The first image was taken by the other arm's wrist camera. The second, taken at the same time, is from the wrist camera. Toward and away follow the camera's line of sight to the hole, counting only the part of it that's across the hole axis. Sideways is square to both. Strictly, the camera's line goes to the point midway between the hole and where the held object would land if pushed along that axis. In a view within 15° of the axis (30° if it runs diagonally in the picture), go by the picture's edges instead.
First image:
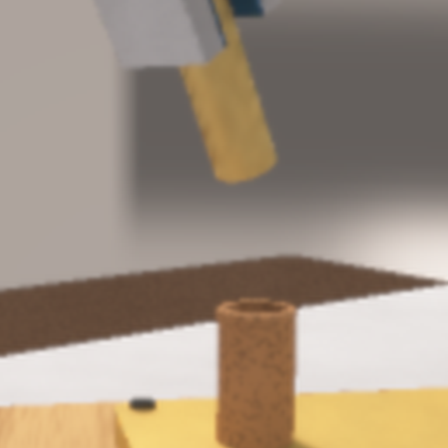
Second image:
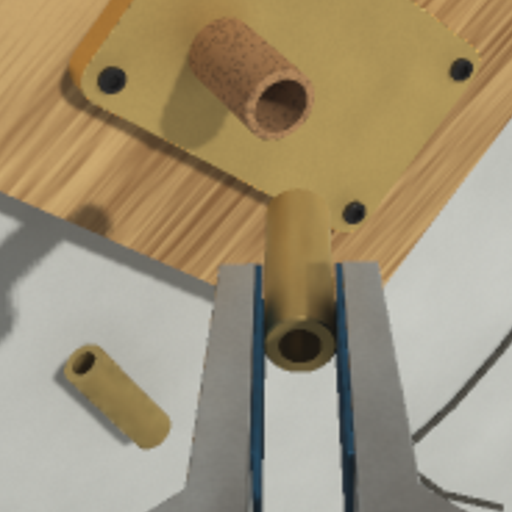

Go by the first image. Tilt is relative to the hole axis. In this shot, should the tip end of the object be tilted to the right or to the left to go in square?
It should be tilted to the left.
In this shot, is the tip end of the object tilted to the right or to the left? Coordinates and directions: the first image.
It's tilted to the right.
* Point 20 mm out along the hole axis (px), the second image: (340, 160)
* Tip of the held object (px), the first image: (245, 165)
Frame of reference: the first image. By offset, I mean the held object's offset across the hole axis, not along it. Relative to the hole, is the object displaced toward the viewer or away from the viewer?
Toward the viewer
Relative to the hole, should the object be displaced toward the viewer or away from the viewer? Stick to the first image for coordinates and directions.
Away from the viewer
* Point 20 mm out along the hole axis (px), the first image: (259, 189)
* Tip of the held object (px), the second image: (297, 215)
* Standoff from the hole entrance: 25 mm
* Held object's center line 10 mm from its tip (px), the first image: (227, 109)
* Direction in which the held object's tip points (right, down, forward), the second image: [0.00, -0.50, 0.86]
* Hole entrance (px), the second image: (281, 106)
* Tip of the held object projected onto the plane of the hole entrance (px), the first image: (243, 319)
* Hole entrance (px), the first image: (257, 307)
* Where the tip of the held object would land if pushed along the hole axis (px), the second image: (228, 142)
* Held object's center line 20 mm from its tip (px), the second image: (299, 294)
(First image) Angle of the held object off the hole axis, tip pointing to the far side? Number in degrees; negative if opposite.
23
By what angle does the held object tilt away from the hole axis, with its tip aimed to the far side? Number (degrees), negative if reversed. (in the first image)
23
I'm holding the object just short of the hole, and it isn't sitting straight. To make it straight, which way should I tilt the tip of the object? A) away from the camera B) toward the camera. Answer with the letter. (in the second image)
B
